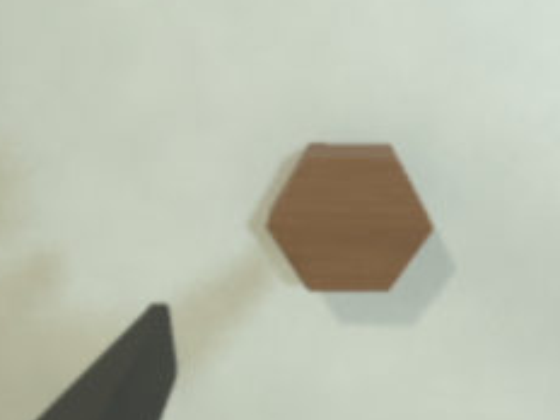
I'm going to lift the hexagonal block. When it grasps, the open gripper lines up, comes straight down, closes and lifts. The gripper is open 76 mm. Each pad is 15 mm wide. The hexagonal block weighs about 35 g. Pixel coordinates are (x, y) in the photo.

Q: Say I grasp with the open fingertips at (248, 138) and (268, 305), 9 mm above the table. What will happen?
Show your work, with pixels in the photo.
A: Way in: clear.
The fingers overlap it by 11 mm from their tips.
They only catch its edge, so the first finger pushes it aside.
Answer: A finger catches its edge, and pushes it aside.
